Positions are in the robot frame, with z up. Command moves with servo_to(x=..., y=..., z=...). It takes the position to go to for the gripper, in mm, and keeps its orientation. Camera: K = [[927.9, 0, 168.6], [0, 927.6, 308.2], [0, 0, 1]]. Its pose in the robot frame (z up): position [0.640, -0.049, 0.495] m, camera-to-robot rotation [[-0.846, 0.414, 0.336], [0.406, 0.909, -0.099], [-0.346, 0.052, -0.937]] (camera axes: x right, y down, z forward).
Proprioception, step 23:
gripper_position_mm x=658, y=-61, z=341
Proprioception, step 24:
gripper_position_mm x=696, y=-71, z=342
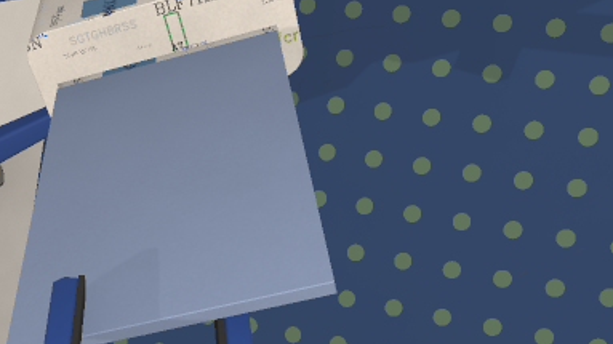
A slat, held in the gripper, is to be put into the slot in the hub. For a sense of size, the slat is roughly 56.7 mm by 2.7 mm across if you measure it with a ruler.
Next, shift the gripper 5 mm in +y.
servo_to(x=696, y=-66, z=342)

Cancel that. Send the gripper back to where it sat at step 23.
servo_to(x=658, y=-61, z=341)
